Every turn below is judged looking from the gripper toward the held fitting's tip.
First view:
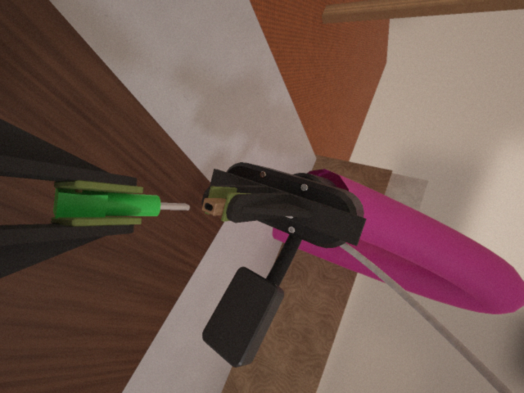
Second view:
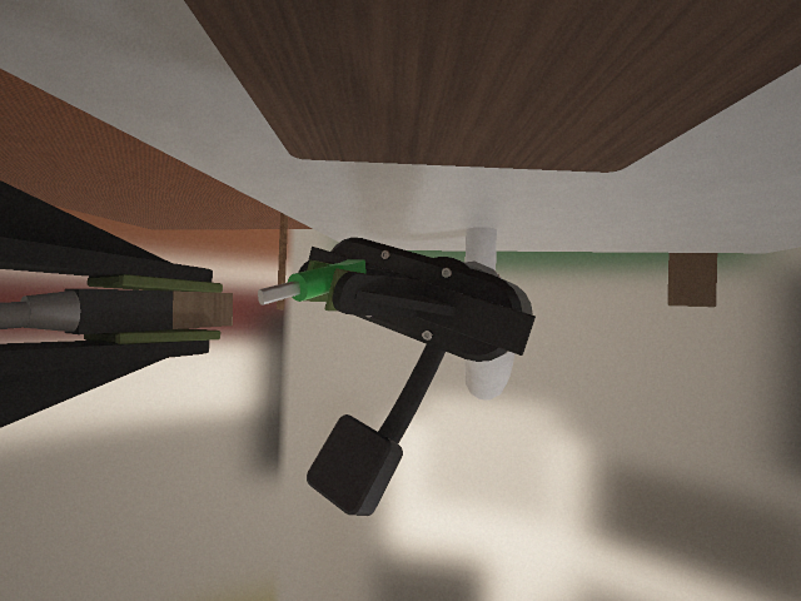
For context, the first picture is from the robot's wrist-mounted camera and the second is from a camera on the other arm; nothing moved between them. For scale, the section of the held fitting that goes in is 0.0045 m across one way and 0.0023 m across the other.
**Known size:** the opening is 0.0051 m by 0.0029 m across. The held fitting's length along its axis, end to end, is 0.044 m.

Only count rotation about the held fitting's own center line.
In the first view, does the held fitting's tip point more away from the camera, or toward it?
away
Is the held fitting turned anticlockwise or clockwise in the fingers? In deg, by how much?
14 deg clockwise
